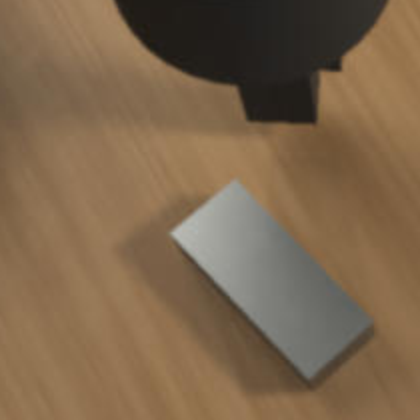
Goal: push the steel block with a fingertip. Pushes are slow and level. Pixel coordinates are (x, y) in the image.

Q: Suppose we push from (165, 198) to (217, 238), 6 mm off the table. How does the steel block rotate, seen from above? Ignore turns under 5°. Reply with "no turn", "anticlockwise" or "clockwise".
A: no turn
